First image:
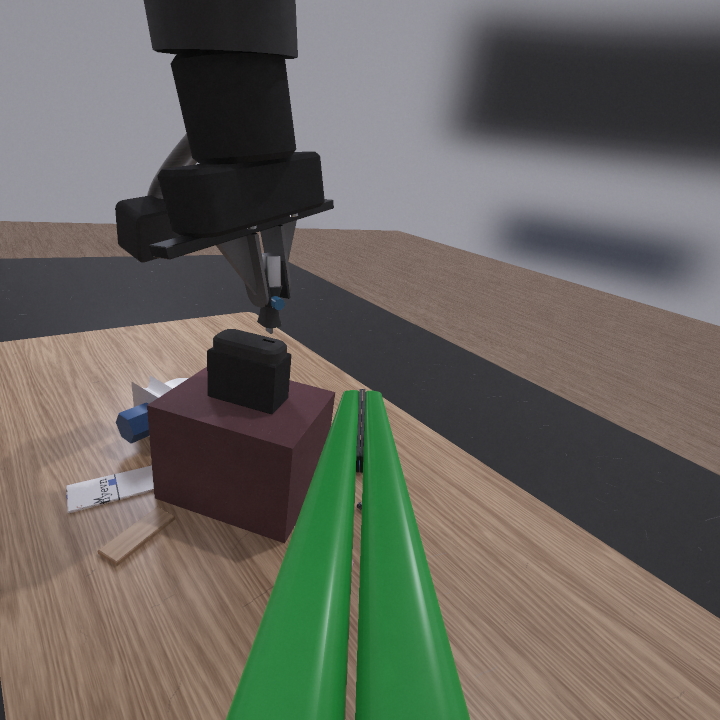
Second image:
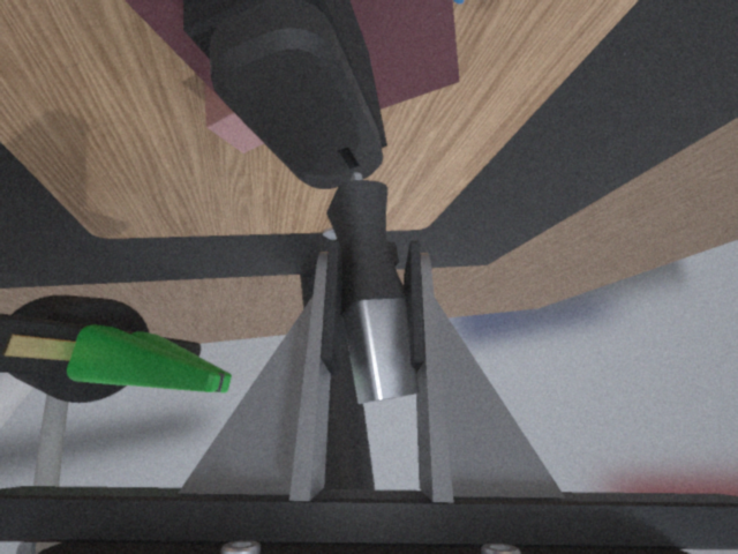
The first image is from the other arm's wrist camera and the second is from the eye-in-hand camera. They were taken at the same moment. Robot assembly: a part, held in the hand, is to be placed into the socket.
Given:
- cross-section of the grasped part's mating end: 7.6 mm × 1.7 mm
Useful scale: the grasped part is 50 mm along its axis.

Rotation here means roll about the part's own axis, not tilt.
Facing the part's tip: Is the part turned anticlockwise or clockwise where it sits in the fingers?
anticlockwise

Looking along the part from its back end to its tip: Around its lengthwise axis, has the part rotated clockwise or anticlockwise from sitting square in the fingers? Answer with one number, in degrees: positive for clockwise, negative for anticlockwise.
20

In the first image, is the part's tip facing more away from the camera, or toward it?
away
